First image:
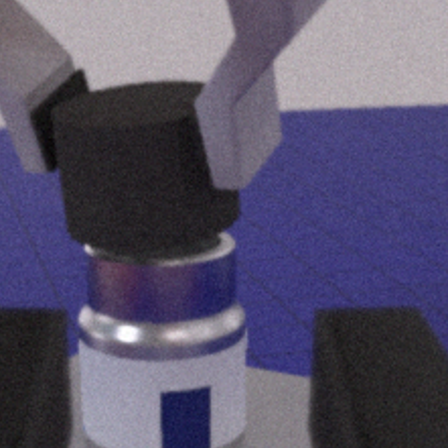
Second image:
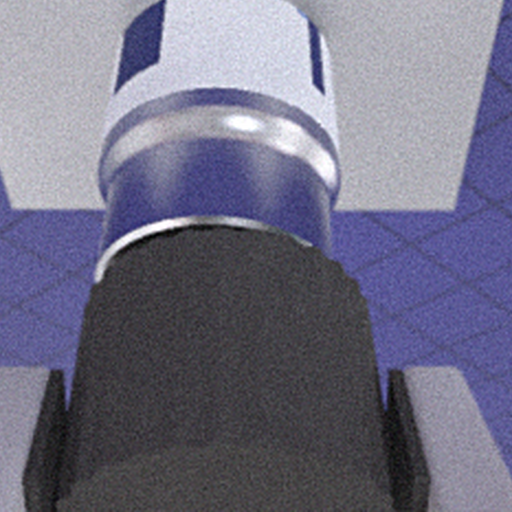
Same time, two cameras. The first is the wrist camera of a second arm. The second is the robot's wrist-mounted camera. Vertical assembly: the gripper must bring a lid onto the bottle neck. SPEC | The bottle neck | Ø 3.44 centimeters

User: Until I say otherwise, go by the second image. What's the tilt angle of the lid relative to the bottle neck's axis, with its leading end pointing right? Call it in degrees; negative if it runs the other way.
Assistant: -1.2
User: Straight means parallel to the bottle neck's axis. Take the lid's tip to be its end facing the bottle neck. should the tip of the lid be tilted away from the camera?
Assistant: no
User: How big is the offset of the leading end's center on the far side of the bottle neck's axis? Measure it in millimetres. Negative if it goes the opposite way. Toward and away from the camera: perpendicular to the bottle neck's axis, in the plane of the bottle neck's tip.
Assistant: 0.2
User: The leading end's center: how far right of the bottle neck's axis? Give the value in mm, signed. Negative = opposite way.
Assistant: 1.8
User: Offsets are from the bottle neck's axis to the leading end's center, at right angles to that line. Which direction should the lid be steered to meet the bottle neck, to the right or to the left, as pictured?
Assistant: It should be steered to the left.
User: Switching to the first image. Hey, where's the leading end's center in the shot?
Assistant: (153, 219)
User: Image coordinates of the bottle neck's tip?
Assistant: (160, 241)
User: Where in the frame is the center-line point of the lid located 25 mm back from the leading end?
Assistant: (141, 112)
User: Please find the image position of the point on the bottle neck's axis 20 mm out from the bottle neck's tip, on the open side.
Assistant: (158, 154)
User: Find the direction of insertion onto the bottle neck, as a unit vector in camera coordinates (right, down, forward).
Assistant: [0.01, 0.95, 0.31]
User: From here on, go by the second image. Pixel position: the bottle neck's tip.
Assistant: (214, 290)
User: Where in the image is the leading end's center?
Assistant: (226, 324)
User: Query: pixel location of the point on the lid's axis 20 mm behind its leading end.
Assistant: (226, 471)
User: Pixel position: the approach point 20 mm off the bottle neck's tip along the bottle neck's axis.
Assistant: (209, 437)
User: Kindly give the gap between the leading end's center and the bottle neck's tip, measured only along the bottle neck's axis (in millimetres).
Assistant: 4.8 mm
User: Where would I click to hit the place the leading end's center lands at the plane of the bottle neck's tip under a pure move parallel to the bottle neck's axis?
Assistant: (227, 292)
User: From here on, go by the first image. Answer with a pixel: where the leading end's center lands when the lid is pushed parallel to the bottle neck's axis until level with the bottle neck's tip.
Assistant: (154, 239)
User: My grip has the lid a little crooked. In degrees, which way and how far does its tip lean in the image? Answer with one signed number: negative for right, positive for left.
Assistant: -4.9°
